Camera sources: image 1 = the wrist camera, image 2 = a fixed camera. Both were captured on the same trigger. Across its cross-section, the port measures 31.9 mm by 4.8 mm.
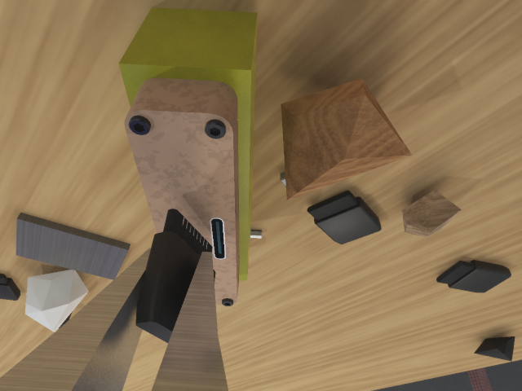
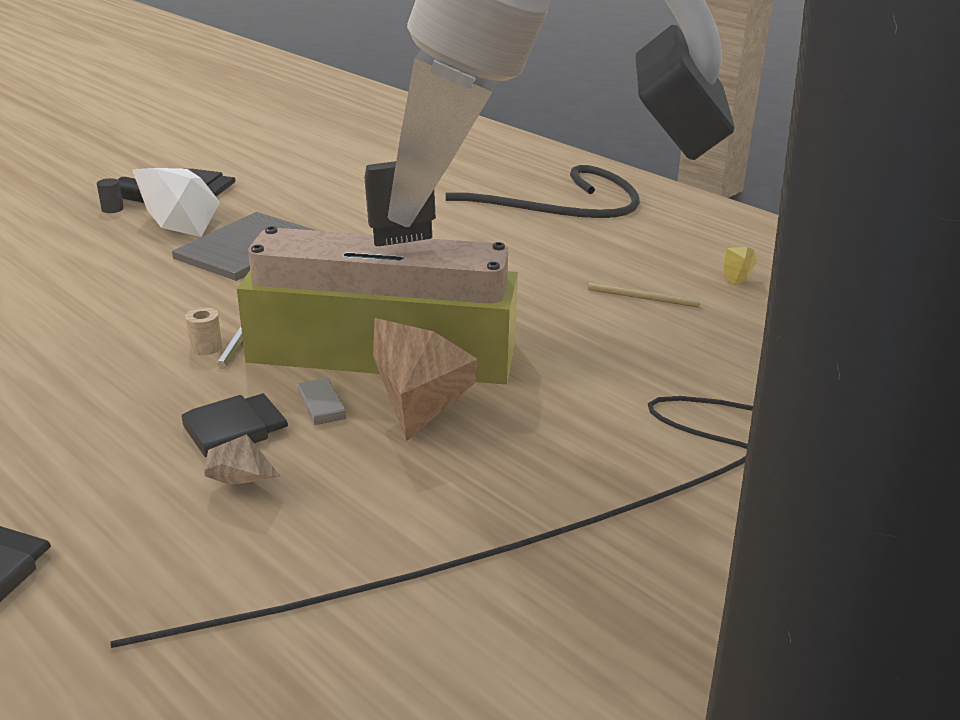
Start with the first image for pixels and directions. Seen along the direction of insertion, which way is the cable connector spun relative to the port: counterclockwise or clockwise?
It's spun counterclockwise.
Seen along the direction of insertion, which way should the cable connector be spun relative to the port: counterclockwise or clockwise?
It should be spun clockwise.
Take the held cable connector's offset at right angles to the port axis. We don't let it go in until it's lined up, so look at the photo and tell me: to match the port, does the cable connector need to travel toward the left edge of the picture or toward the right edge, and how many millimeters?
Toward the right edge, 12 mm
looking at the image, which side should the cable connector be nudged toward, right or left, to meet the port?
right
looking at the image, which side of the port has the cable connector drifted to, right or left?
left
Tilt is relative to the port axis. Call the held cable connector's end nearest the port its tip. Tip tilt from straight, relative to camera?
2° toward the camera.
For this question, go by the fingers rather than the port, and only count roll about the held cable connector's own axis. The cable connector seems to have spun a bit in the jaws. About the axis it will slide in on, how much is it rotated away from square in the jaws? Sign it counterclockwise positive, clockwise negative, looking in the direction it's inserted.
24°
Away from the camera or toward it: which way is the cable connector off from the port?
toward
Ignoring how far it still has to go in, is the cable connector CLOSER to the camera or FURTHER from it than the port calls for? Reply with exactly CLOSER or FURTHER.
CLOSER
